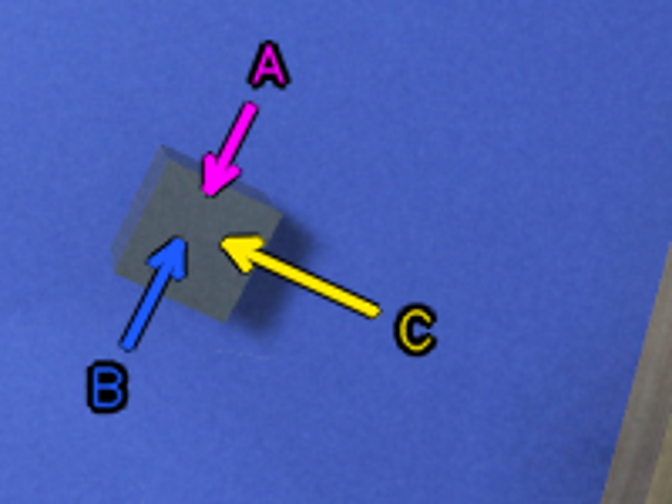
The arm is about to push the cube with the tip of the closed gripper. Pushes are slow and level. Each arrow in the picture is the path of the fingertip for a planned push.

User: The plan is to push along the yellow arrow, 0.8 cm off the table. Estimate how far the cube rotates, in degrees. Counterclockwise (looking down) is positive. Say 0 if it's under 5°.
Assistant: 0
